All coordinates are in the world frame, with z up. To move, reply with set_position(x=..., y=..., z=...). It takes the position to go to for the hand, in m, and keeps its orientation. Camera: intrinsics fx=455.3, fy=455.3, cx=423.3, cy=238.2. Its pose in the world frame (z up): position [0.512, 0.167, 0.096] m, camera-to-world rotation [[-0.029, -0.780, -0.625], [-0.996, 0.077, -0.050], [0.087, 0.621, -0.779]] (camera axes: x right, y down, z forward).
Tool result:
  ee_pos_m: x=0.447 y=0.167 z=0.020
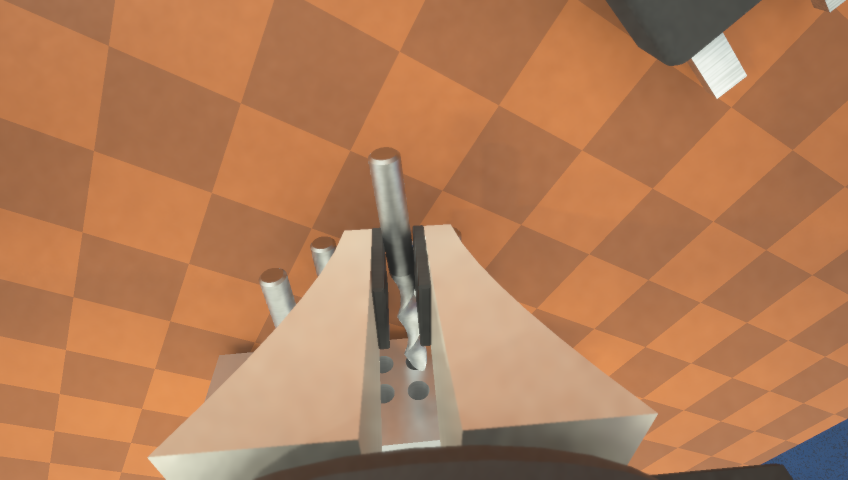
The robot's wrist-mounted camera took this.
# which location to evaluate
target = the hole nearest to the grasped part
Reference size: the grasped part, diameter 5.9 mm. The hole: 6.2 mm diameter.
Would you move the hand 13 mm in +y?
set_position(x=0.447, y=0.180, z=0.020)
